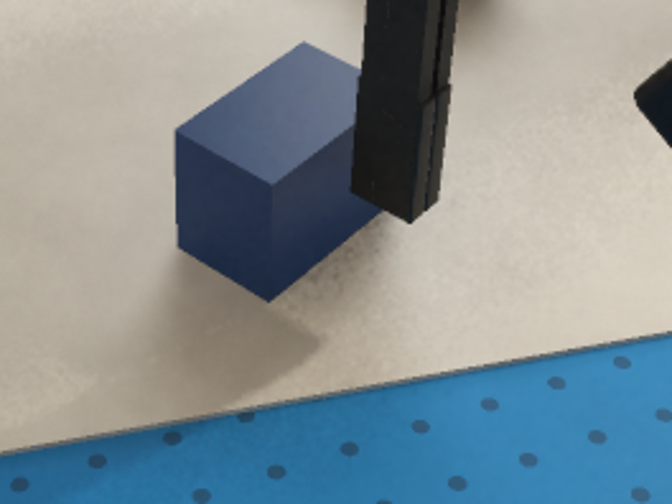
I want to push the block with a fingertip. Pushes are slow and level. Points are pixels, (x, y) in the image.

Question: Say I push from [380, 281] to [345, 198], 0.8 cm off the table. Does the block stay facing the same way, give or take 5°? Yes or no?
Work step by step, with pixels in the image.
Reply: In the image, it goes mostly up.
The center of mass is at [286, 169]. Projected to the push's height, it's at [285, 206].
The push's line passes right of the center of mass.
Pushing up, right of the center of mass, turns it counterclockwise.
Answer: No
